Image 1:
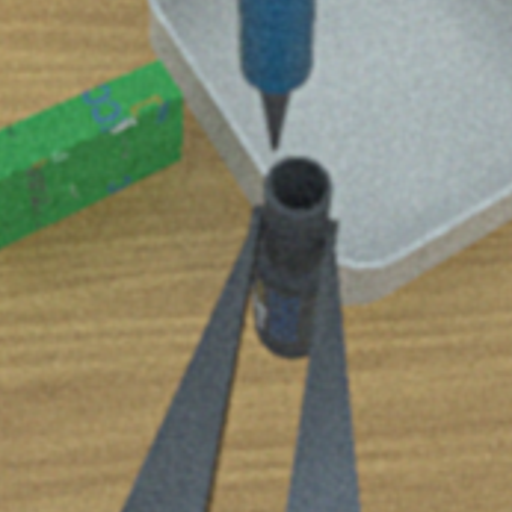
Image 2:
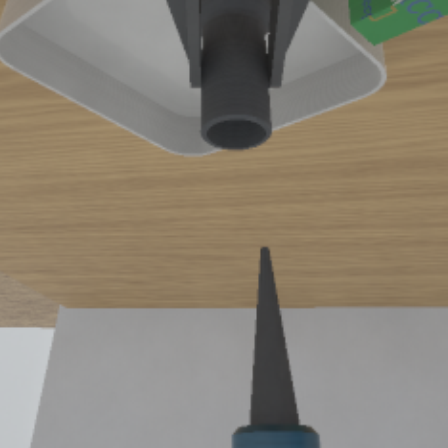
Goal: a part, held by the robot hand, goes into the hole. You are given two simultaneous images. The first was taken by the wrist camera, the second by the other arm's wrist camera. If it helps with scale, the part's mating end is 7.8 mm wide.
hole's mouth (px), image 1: [298, 184]
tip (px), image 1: [274, 148]
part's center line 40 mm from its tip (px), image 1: [276, 24]
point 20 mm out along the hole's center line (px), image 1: [300, 137]
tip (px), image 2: [264, 248]
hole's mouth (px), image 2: [236, 134]
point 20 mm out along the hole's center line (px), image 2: [238, 222]
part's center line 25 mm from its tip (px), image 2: [273, 408]
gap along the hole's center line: 28 mm
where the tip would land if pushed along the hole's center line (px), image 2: [257, 114]
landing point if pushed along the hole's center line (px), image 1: [273, 215]

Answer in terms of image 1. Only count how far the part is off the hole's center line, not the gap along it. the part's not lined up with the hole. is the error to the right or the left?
to the left

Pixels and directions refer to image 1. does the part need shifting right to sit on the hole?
yes

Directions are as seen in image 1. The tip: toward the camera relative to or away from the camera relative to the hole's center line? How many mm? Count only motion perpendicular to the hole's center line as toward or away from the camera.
toward, 8 mm
